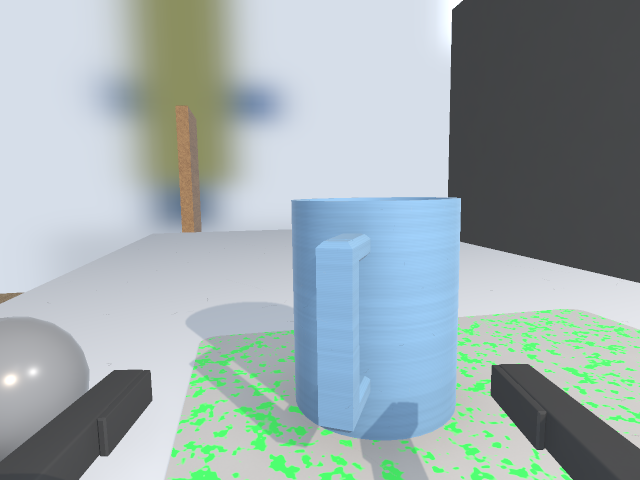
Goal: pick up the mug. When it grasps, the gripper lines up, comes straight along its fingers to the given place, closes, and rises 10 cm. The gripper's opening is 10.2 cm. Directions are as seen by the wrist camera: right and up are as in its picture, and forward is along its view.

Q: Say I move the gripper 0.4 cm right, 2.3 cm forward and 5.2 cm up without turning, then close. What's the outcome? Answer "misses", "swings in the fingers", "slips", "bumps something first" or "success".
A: misses
